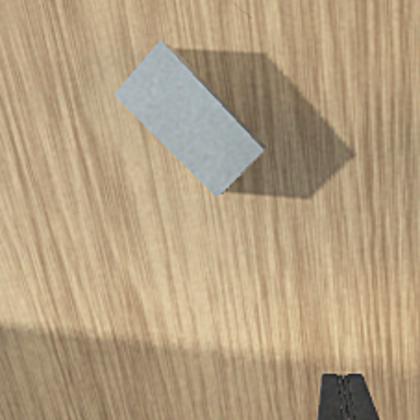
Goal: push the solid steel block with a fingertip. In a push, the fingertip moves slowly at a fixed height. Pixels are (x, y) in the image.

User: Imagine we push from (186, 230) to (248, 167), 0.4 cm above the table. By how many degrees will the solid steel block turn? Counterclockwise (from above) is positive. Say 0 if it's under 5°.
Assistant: 40
